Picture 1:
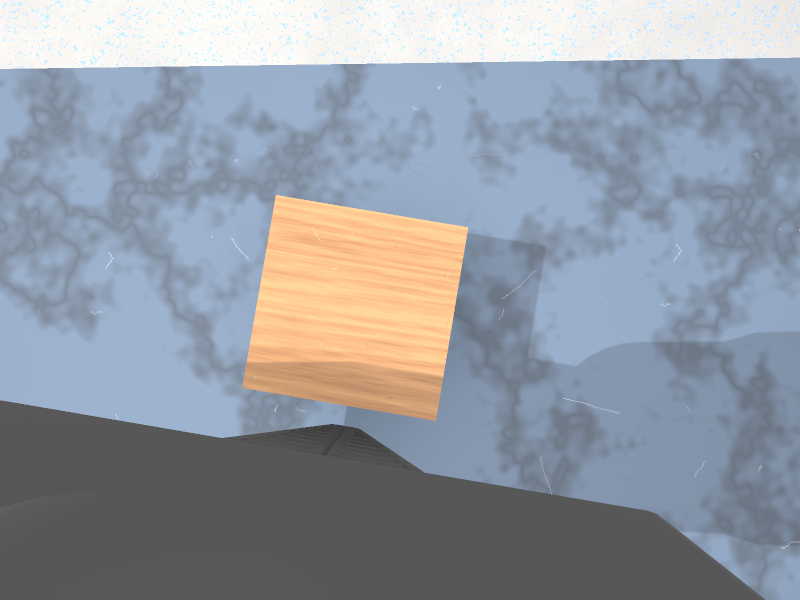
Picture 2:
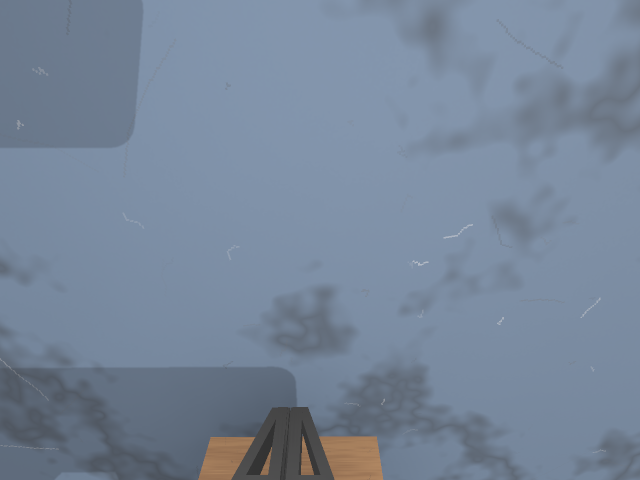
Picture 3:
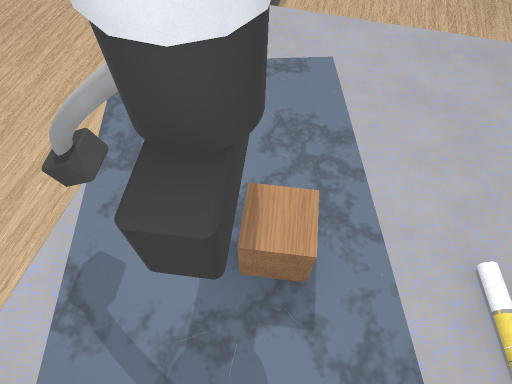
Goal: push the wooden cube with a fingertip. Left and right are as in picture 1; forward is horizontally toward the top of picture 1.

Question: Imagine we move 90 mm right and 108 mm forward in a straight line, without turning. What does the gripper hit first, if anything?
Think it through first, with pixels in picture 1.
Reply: Path of the gripper's tip: (344, 433) to (567, 166)
Height above the table: 7 mm to 7 mm
After 15 mm, a finger hits the wooden cube at (355, 406).
Answer: The wooden cube
